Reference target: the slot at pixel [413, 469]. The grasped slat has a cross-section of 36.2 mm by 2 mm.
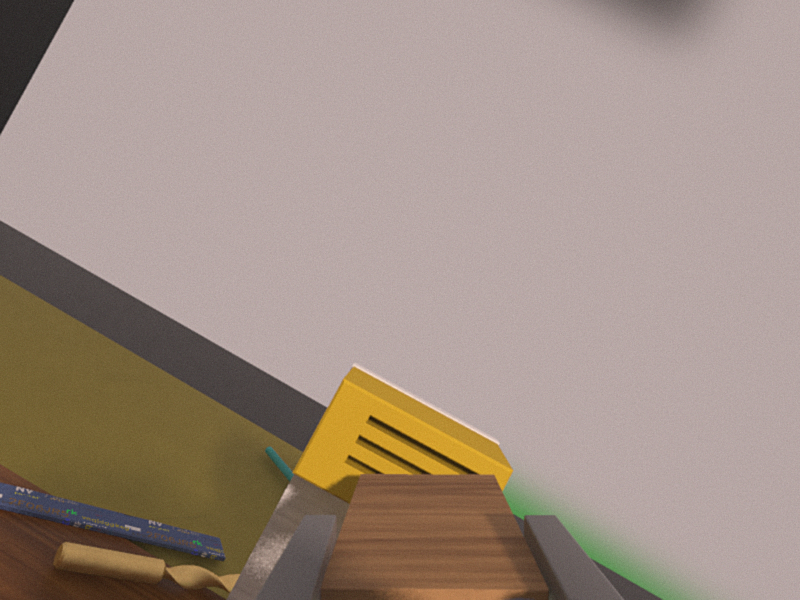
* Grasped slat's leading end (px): [427, 477]
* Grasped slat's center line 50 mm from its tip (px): [431, 546]
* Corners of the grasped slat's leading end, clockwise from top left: [360, 473], [494, 474], [494, 482], [360, 481]
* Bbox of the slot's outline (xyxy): [354, 435, 471, 503]
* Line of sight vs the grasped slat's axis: 14.5°
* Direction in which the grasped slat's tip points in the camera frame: [0.02, 0.04, 1.00]
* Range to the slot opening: 18.9 cm
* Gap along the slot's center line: 11.3 mm
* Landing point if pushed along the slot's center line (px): [426, 466]

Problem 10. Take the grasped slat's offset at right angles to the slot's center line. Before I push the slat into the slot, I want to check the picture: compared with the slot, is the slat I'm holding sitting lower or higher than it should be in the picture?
higher

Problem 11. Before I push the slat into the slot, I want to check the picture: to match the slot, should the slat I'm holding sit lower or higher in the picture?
lower

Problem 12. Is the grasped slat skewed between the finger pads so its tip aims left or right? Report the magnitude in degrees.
Right, 1.1°

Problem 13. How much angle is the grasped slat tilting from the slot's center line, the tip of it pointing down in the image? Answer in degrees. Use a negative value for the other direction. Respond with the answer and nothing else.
1.2

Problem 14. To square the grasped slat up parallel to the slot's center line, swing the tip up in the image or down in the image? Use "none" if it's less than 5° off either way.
none

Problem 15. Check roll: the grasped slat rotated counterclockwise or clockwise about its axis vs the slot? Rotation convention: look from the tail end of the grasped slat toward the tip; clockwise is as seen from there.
Counterclockwise
